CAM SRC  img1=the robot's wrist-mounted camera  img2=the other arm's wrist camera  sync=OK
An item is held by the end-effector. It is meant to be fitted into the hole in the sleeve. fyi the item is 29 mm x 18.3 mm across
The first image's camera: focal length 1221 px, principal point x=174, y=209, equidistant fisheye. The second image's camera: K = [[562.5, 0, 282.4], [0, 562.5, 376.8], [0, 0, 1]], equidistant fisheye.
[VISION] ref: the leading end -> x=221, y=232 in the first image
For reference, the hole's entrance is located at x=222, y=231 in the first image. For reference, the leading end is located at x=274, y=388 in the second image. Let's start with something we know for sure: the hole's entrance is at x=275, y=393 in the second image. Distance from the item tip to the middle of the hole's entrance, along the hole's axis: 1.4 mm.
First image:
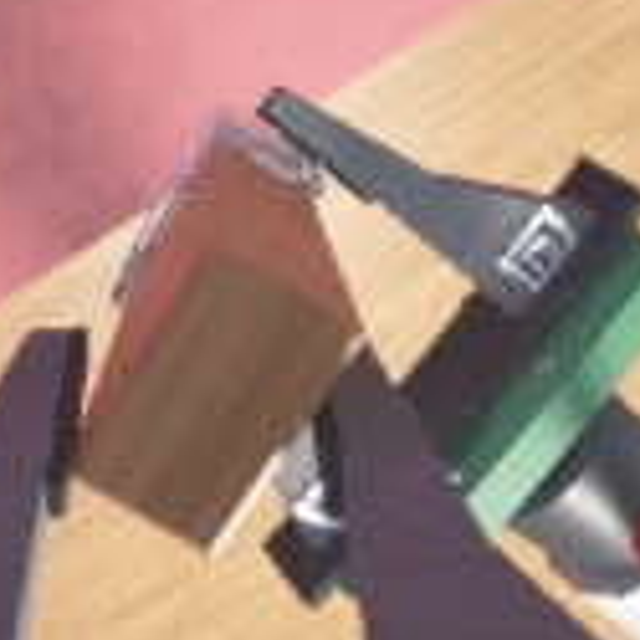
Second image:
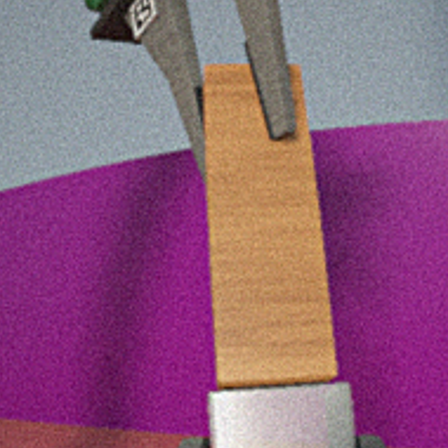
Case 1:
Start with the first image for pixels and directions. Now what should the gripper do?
It's lined up and straight, so guide it straight in.
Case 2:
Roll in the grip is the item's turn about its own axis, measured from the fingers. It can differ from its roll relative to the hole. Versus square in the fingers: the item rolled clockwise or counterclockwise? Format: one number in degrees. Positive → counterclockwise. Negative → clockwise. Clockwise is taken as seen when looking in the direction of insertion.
-32
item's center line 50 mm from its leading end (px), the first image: x=218, y=299
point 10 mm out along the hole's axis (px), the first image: x=221, y=241
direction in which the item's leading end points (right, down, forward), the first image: [0.05, -0.16, 0.99]
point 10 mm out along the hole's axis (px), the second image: x=272, y=355
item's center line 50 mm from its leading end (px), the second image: x=260, y=210
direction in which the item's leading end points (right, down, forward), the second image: [0.08, 0.99, -0.14]
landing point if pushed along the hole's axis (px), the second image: x=275, y=393
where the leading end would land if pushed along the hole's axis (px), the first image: x=221, y=231
